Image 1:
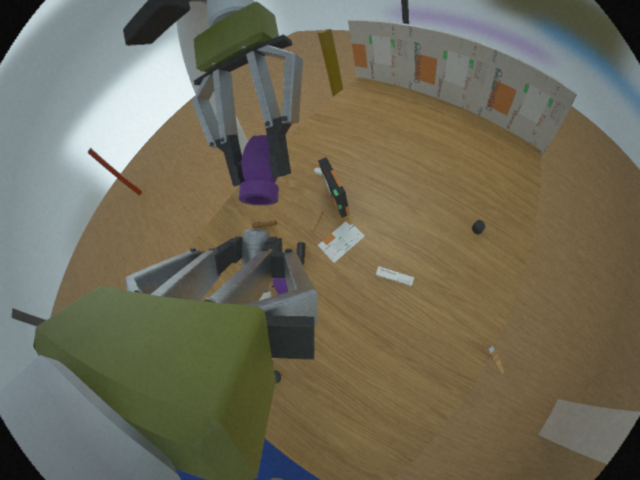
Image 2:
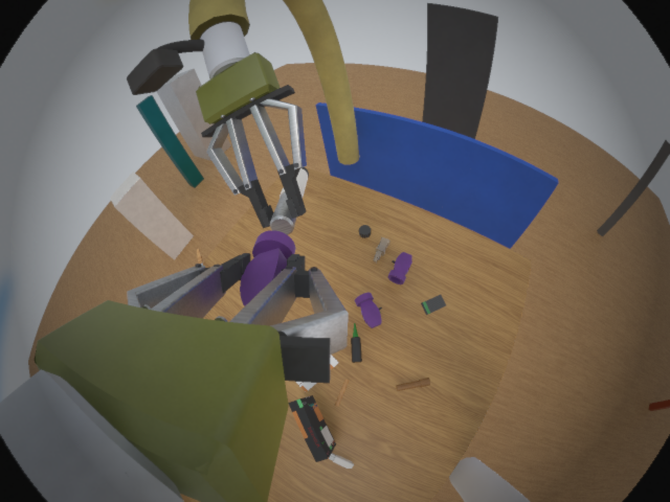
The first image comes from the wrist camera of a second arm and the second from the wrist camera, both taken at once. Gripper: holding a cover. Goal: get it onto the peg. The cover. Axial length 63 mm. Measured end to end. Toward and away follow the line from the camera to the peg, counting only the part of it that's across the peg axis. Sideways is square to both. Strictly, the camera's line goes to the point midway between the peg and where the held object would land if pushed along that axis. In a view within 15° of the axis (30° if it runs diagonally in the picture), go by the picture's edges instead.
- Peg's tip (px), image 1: [256, 231]
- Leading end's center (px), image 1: [258, 200]
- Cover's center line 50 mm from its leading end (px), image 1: [262, 149]
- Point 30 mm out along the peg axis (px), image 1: [258, 196]
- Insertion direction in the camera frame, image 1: [0.00, 0.99, -0.12]
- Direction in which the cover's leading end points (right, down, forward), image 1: [0.00, 0.99, -0.12]
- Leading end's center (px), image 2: [275, 246]
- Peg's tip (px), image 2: [281, 227]
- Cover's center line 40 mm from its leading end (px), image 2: [265, 282]
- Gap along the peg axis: 26.7 mm
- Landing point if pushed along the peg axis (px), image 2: [281, 227]
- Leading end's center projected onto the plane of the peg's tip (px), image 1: [256, 231]
